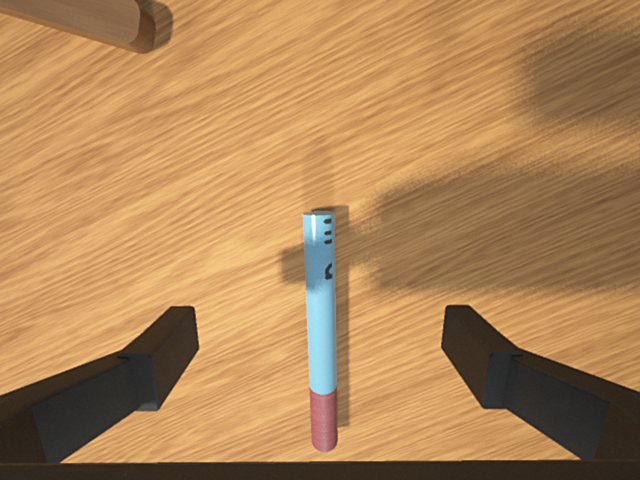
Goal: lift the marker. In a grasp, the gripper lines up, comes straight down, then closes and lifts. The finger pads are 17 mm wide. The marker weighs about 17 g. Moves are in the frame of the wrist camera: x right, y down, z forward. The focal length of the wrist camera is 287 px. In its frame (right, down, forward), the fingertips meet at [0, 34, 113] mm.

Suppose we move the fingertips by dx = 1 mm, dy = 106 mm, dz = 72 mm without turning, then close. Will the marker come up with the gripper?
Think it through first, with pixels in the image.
Open fingertips: [247, 457] and [396, 456]
Their height above the table: 4 mm
Way in: clear.
Between the pads: nothing. They close 10 mm to the side of it.
Answer: No.
